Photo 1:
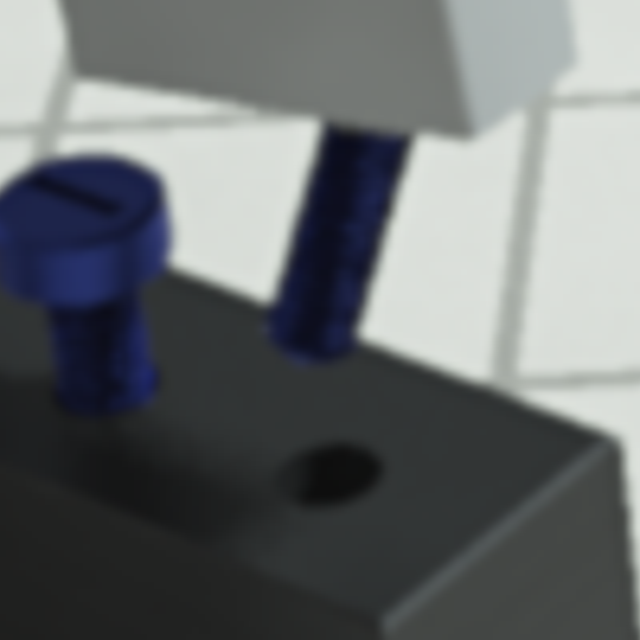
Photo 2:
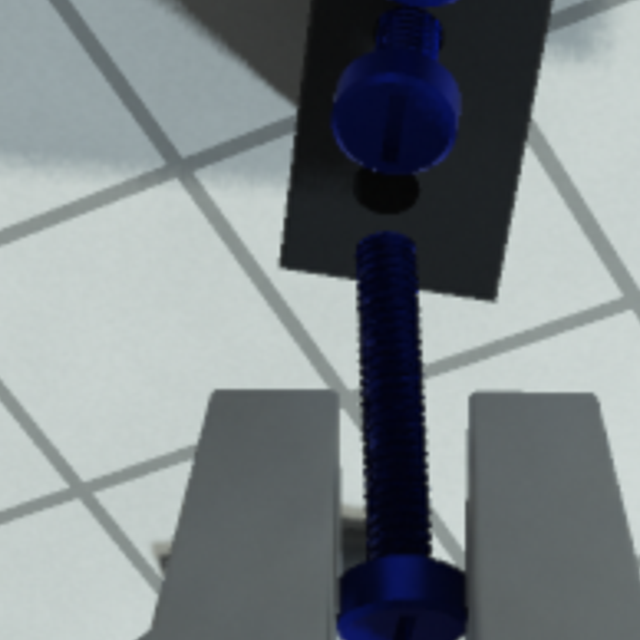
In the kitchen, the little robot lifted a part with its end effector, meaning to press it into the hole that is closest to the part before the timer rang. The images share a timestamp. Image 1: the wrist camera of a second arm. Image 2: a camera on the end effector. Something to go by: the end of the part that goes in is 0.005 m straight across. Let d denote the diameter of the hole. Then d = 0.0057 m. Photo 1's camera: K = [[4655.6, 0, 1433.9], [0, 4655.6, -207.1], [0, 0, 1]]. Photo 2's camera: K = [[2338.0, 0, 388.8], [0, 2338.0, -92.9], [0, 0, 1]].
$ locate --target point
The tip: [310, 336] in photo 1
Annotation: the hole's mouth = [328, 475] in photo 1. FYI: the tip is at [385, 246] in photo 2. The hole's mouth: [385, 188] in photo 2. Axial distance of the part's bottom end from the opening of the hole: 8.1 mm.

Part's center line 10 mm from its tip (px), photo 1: [354, 181]
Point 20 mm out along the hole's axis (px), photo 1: [281, 151]
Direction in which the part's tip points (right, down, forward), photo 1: [-0.33, 0.83, 0.45]
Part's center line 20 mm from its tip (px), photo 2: [396, 477]
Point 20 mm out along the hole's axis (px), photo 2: [359, 354]
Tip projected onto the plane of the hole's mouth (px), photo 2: [395, 183]
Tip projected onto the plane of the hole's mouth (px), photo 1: [328, 464]
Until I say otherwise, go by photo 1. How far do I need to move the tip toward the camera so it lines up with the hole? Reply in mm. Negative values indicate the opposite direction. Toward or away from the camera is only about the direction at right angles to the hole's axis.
1.0
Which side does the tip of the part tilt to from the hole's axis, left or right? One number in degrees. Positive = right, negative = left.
-19
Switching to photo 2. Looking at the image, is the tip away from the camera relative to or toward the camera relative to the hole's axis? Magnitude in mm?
0.6 mm toward
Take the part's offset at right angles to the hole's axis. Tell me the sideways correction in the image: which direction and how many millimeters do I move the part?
Left, 0.7 mm
